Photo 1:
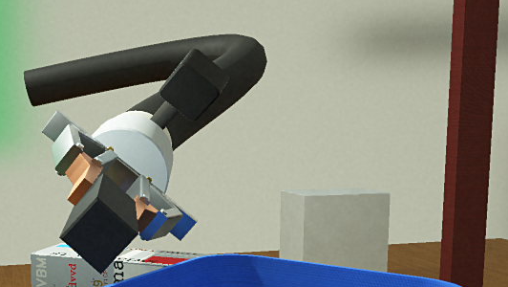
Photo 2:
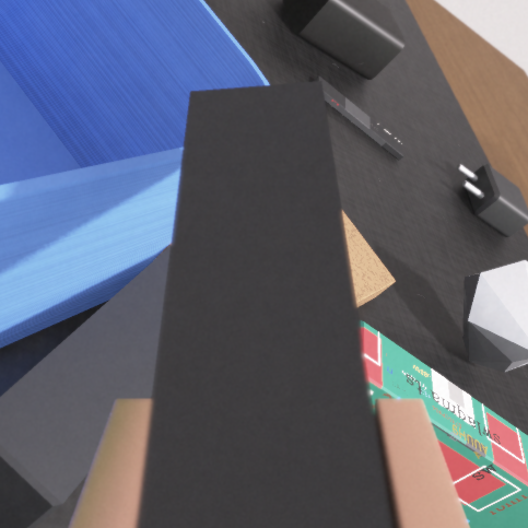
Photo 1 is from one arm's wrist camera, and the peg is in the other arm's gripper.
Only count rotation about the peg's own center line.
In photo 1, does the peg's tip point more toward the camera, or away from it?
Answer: Toward
